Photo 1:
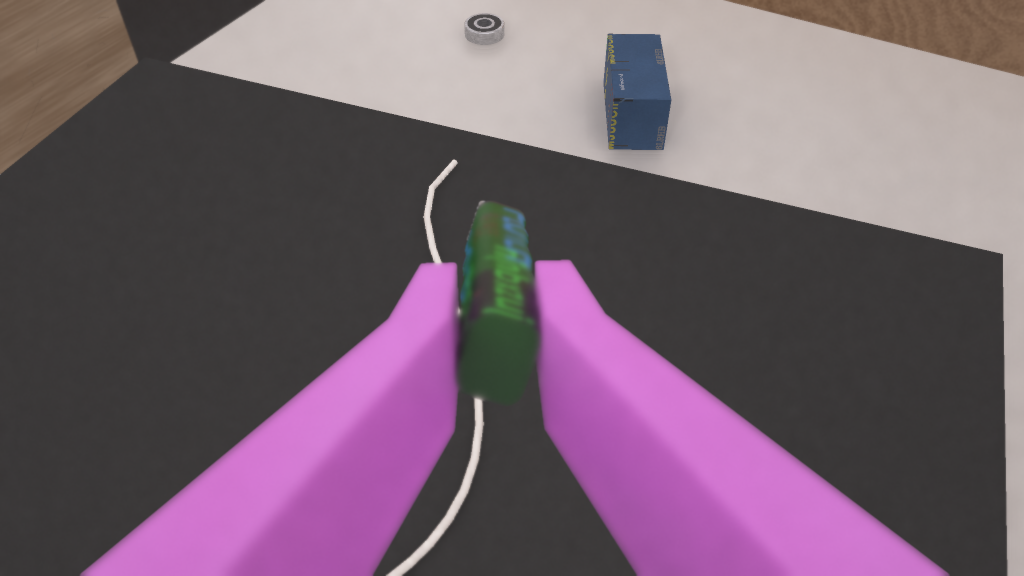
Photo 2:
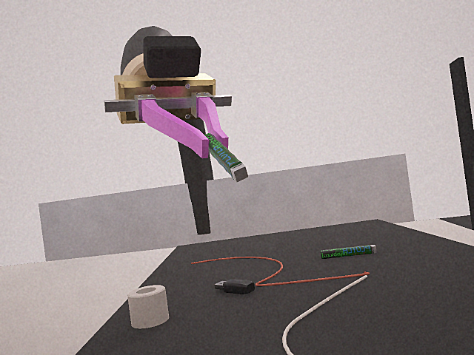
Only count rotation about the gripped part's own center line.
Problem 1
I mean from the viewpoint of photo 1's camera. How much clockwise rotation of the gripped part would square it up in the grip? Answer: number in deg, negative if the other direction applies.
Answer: -20
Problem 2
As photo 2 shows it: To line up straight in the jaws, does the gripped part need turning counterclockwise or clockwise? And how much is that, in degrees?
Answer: 20° clockwise
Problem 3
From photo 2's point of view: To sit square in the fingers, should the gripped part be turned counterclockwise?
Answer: No
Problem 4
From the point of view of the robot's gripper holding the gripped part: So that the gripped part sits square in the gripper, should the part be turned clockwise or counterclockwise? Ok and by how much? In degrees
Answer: 20° counterclockwise
